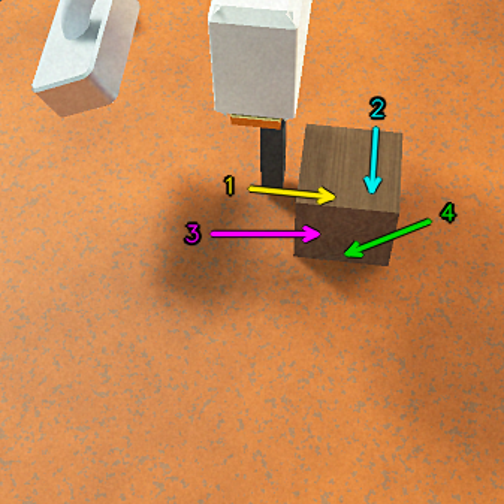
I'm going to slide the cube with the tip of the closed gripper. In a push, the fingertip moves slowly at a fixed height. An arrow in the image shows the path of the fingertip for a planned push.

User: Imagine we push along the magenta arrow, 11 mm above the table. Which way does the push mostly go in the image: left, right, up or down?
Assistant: right

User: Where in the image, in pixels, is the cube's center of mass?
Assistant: (347, 195)

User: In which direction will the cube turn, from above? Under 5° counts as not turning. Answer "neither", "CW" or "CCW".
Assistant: CCW
